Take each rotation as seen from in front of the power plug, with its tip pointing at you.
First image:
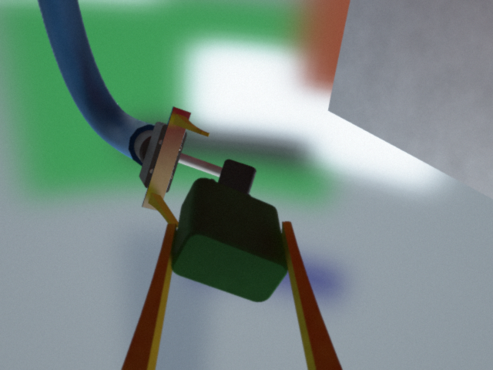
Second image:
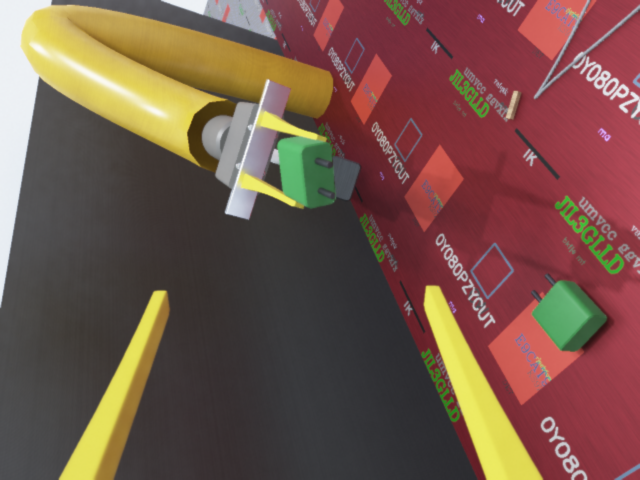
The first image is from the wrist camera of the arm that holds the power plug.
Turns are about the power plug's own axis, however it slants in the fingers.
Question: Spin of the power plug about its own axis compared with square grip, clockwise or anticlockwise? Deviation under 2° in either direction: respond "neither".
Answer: anticlockwise

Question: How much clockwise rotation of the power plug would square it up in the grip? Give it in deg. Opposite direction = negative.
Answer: 26.8
